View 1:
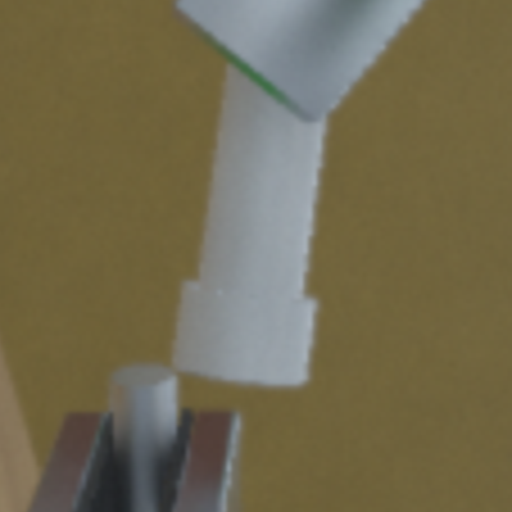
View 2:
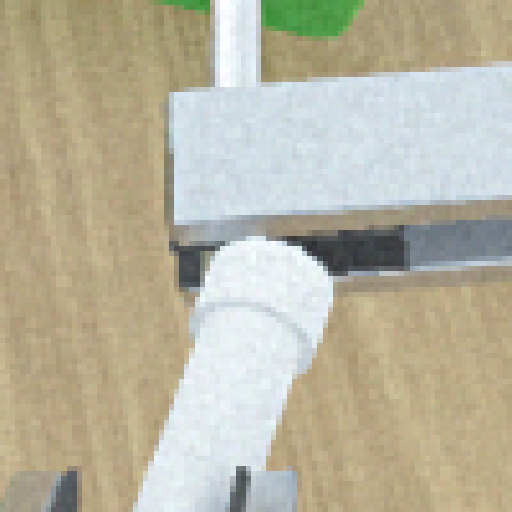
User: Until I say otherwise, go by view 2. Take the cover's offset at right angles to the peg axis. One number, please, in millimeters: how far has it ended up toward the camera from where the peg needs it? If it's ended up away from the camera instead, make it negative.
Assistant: +10.3 mm
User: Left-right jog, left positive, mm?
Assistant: 4.3 mm
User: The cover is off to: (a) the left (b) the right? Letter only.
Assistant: b
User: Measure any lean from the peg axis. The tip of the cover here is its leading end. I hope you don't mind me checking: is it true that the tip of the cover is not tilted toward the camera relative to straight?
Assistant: Yes
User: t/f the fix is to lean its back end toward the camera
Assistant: false
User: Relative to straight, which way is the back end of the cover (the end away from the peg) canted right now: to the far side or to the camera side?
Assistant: Camera side
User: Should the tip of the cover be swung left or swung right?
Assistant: It should be swung left.
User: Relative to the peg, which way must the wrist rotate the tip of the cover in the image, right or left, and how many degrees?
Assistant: Left, 15.4 degrees
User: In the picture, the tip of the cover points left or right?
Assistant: right
